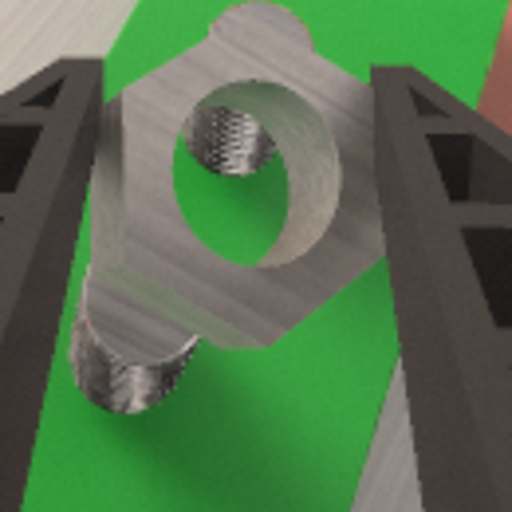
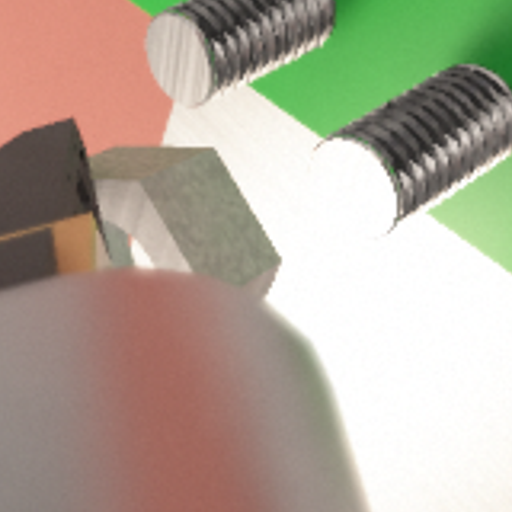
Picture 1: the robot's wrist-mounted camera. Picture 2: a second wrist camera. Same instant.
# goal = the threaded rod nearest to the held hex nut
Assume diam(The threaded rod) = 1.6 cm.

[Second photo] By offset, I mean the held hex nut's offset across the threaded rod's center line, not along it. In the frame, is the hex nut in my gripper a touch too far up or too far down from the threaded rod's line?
up
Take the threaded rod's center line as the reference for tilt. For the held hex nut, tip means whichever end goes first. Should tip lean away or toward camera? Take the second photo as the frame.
toward
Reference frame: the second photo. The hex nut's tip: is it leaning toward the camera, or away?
away
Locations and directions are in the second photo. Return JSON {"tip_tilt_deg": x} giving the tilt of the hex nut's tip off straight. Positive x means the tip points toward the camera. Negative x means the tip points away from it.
{"tip_tilt_deg": -15}
